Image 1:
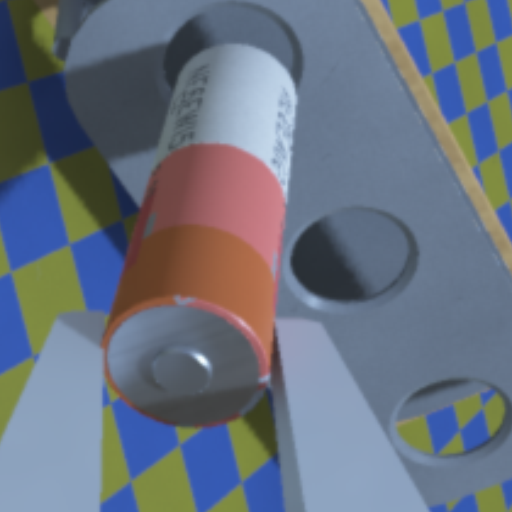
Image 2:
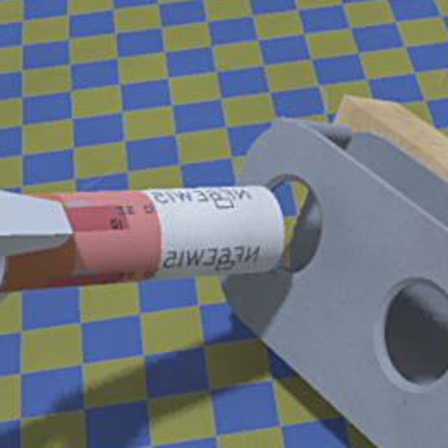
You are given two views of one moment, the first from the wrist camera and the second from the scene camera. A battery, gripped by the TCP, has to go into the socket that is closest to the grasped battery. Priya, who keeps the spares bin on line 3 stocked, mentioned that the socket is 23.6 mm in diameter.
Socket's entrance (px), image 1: [228, 67]
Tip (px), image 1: [235, 96]
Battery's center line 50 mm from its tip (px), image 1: [201, 268]
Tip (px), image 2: [261, 229]
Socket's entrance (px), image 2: [285, 227]
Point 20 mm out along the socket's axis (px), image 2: [224, 225]
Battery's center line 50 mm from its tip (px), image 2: [74, 240]
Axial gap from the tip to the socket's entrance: 8.9 mm
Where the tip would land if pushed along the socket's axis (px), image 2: [287, 230]
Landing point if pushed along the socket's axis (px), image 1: [231, 72]
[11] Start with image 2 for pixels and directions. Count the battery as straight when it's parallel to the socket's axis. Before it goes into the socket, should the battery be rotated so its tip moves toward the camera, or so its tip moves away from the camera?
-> It should be rotated so its tip moves away from the camera.
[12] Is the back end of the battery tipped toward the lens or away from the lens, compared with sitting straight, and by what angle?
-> Away from the lens, 9.0°
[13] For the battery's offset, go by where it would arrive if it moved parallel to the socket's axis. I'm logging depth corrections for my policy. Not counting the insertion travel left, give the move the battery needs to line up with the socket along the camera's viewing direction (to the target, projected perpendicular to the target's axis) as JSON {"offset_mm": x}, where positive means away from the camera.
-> {"offset_mm": 0.9}
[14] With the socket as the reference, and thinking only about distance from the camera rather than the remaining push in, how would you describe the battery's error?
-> Closer to the camera than the target
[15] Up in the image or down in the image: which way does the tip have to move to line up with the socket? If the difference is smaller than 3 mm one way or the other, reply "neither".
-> neither
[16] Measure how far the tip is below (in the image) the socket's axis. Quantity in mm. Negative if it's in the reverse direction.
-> 0.6
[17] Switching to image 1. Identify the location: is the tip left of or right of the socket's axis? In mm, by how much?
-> Right, 0.3 mm
